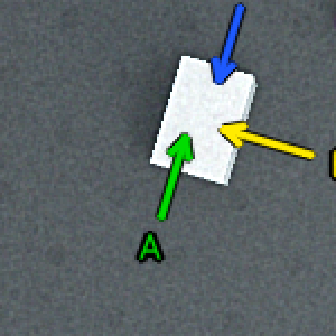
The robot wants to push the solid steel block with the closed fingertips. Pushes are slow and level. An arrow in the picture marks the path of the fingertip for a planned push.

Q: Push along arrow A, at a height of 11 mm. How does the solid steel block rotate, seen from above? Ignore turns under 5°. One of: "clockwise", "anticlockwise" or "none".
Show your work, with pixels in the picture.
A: The push goes from (161, 216) to (185, 138).
In the picture, it goes mostly up.
The center of mass is at (205, 122).
The push's line passes left of the center of mass.
Pushing up, left of the center of mass, turns it clockwise.
Answer: clockwise
